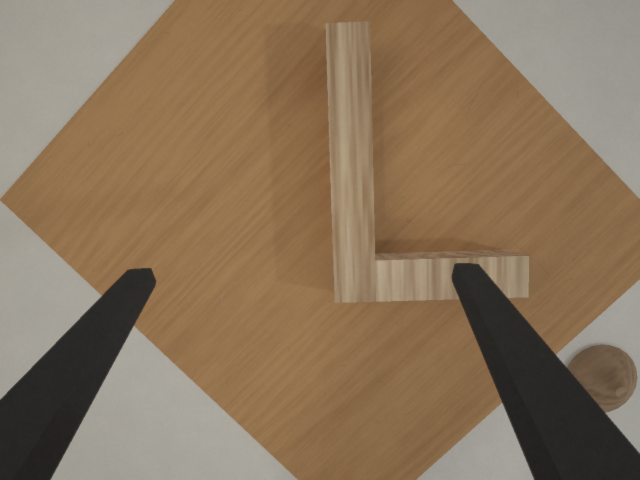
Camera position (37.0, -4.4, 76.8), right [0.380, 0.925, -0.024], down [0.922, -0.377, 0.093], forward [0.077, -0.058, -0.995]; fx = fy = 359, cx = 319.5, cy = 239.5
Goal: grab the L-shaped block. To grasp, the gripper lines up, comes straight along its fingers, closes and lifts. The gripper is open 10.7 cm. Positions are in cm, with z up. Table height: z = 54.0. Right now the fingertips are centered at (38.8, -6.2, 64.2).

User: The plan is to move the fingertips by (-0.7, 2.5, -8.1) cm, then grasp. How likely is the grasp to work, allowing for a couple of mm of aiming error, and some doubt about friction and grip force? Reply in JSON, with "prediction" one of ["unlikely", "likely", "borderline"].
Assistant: {"prediction": "likely"}

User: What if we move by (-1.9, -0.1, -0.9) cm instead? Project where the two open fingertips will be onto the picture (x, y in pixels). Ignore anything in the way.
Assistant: (143, 225) and (425, 220)

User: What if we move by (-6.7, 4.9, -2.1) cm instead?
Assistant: (219, 64) and (493, 56)
